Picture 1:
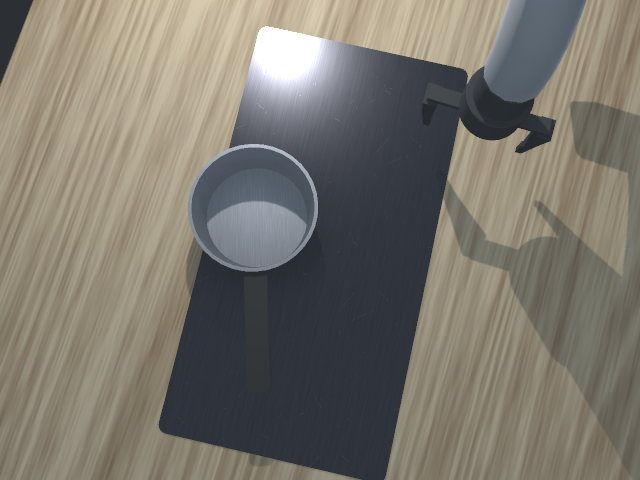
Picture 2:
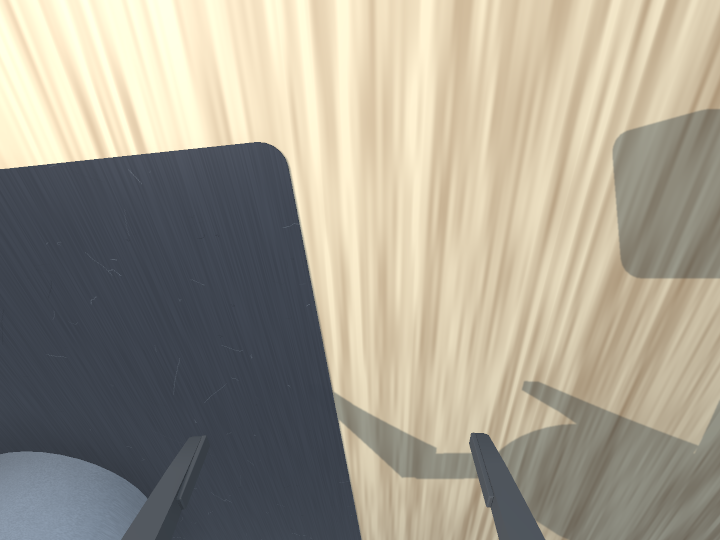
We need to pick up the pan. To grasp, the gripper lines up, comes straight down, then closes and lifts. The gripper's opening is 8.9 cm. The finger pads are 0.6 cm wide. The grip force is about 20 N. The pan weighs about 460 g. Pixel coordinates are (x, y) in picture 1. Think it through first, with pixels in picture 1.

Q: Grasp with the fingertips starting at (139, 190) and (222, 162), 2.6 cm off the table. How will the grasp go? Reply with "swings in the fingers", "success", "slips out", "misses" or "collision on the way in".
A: Way in: a finger hits the pan at (219, 154).
Answer: collision on the way in
